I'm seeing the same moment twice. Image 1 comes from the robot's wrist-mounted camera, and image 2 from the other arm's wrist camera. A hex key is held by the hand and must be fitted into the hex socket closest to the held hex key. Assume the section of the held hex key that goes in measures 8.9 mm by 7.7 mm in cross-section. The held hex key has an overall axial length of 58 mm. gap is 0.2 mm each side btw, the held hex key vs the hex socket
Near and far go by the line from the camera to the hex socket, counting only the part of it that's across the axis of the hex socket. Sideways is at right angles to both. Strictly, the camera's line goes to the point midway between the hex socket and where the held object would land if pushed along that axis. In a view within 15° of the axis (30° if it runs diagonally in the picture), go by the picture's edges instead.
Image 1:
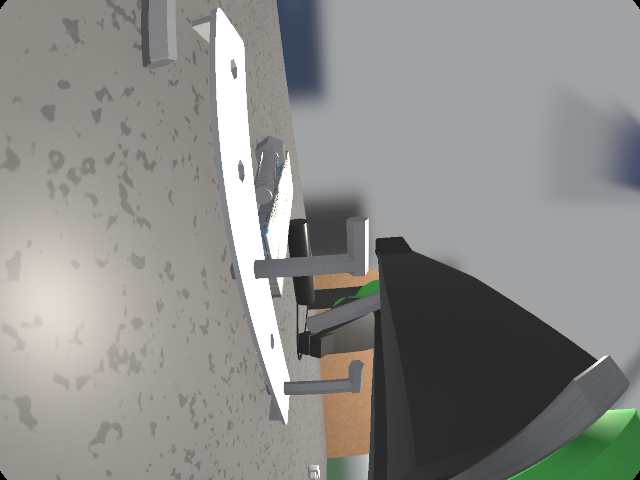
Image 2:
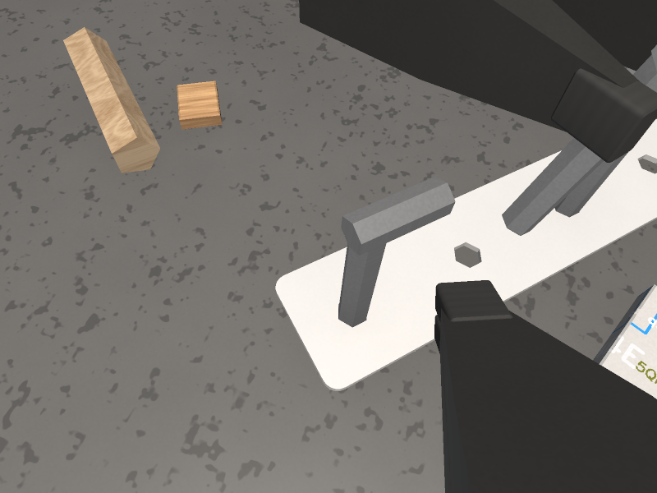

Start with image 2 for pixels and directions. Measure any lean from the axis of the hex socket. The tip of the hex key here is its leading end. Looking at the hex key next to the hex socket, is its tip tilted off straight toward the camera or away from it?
Its tip is tilted off toward the camera.
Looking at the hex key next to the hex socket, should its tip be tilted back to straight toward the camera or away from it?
Its tip should be tilted back away from the camera.
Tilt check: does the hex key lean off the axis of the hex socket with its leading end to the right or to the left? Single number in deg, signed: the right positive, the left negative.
-10
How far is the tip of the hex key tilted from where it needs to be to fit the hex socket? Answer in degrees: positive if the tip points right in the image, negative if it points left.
-10°
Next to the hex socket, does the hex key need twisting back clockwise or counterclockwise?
clockwise
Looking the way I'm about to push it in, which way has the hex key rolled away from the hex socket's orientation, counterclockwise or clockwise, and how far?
Counterclockwise, 5°.
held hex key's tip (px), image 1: (308, 325)
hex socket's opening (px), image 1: (272, 341)
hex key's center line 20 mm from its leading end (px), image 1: (345, 312)
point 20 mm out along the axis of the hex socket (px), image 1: (311, 340)
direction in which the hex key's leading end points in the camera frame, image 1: [-0.93, 0.36, 0.05]
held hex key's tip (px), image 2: (514, 224)
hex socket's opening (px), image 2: (467, 254)
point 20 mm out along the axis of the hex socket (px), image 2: (488, 217)
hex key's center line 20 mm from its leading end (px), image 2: (564, 174)
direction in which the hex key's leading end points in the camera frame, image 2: [-0.31, 0.59, 0.74]
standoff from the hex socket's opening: 0.0191 m
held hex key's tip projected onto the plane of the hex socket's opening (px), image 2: (491, 258)
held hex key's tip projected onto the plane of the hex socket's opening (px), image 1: (271, 327)
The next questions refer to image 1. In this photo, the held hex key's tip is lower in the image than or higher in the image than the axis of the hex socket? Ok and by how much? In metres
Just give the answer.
0.0074 m higher
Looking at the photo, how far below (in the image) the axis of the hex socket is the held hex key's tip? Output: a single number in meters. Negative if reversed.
-0.0074
